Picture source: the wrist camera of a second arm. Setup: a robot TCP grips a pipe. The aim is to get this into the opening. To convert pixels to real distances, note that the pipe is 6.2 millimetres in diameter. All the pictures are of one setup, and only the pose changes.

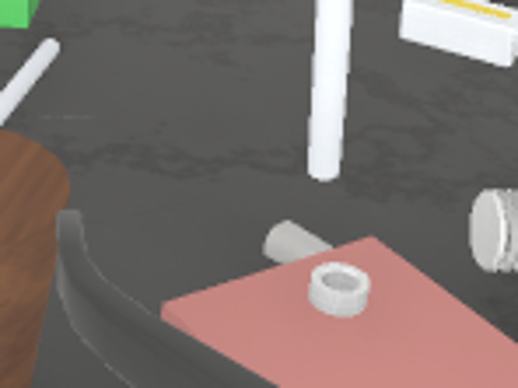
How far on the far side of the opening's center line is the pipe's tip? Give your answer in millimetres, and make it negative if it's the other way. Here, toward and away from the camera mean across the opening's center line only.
11.0
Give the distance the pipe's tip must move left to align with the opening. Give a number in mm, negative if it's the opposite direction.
-7.0
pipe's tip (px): (323, 169)
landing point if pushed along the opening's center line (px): (311, 243)

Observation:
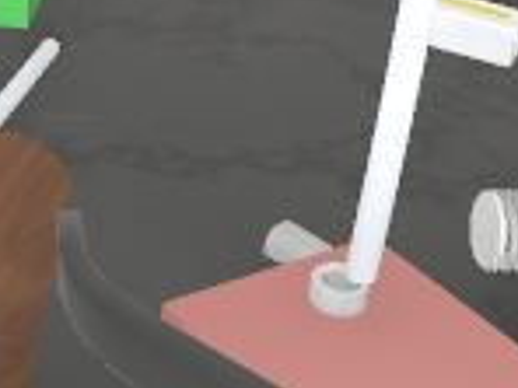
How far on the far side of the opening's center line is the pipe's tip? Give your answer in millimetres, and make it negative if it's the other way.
1.9
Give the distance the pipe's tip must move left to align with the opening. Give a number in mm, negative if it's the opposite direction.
3.5
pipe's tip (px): (360, 275)
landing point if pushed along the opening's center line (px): (359, 277)

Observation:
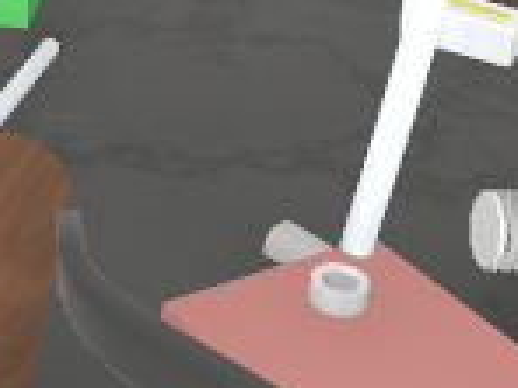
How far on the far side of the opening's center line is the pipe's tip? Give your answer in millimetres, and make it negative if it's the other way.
-0.7
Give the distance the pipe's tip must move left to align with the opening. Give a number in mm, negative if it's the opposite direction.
1.8
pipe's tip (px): (356, 247)
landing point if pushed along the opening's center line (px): (349, 282)
